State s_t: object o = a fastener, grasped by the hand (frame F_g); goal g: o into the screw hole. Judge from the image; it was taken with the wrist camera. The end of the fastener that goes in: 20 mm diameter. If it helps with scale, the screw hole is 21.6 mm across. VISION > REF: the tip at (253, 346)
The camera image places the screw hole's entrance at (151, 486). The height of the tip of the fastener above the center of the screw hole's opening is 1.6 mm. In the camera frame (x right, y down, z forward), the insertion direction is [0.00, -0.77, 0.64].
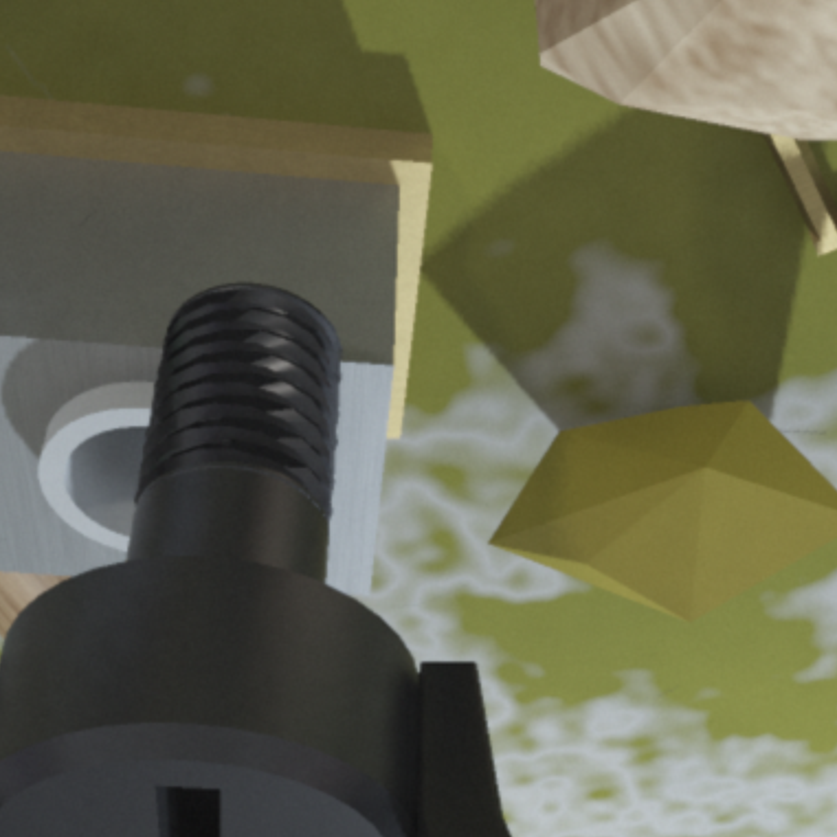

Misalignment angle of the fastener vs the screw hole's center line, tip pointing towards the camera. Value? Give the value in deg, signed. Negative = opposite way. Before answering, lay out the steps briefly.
If it were straight, the fastener would be seen about 43° from end-on
It's seen about 43° from end-on
Its rear end leans 43 - 43 = 0°
=> 0
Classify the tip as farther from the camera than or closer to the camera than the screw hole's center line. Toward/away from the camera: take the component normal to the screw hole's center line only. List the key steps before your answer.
Tip at (253, 346), screw hole at (151, 486)
Gap along the axis ≈ 1.6 mm
Pushed straight in, it lands at (254, 336)
Its miss has a component of 164.1 px closer to the camera
Scale that way ≈ 5.87 px/mm
Offset = 164.1 / 5.87 = 28.0 mm
=> closer
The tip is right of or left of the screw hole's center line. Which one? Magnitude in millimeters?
right, 9.3 mm
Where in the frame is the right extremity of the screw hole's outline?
(238, 499)
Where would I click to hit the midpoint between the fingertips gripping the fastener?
(212, 691)
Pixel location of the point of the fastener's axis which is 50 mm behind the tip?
(208, 729)
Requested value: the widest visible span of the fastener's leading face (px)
165 px
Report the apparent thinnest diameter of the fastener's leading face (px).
119 px
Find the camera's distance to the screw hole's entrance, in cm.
19.1 cm
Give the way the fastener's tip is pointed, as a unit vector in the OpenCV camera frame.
[0.00, -0.77, 0.64]
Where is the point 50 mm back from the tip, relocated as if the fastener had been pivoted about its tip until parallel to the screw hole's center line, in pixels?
(208, 729)
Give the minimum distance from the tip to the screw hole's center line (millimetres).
29.4 mm
